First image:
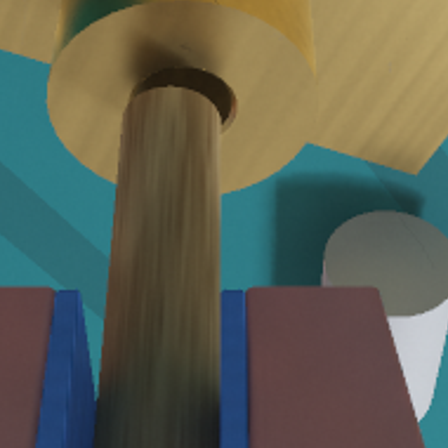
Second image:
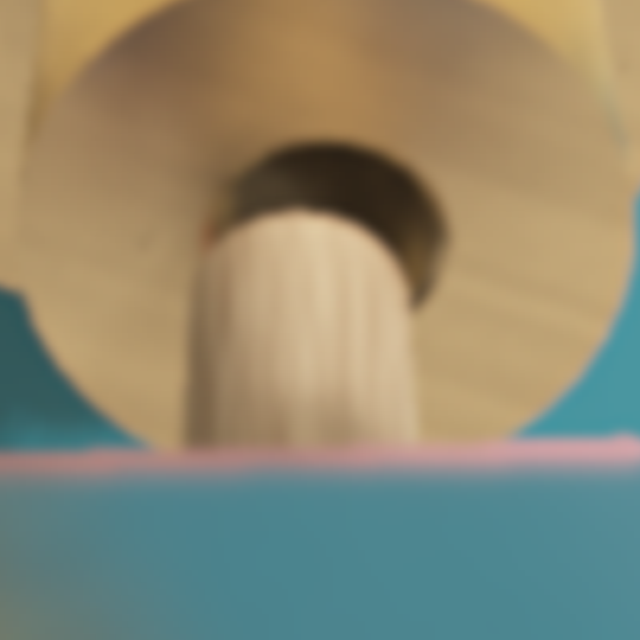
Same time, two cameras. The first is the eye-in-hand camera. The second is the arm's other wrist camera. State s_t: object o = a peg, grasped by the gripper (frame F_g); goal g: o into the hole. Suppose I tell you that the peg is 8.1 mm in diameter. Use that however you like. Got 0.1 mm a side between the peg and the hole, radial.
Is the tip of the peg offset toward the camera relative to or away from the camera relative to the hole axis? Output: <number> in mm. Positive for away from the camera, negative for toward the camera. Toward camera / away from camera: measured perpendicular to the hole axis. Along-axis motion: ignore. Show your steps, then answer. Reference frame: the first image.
The first image: leading end at (171, 112), hole at (182, 107)
The second image: leading end at (296, 291), hole at (326, 243)
Let g be the gap along the axis, d the offset away from the first image's camera, and s the offset to the right in the first image
s ≈ -0.9 mm
In the first image it looks 0.5 mm out along the axis: 0.69 g + 0.72 d = 0.5
In the second image it looks -1.1 mm across the axis (right is positive): 1.0 d + 0.07 s = -1.1
Solving: g = 1.8 mm, d = -1.0 mm
So: -1.0
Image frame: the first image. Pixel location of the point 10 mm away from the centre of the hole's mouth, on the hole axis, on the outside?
(179, 195)
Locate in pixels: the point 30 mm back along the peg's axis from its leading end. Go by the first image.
(157, 440)
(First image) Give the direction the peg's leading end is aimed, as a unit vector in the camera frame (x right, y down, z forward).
[0.00, -0.70, 0.72]
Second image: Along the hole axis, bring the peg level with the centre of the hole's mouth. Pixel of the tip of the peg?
(296, 263)
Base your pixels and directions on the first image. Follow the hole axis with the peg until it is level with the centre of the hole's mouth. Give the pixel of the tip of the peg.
(172, 97)
